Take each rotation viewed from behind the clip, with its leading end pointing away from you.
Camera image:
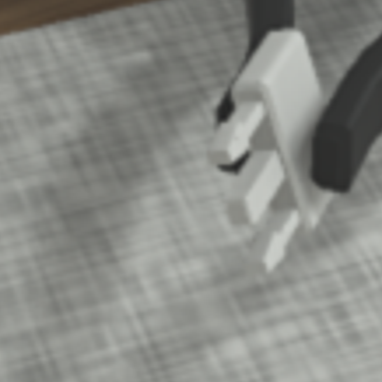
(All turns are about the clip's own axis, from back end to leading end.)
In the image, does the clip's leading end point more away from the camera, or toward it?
Toward

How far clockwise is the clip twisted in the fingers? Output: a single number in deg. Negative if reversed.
18

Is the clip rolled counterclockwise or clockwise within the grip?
Clockwise
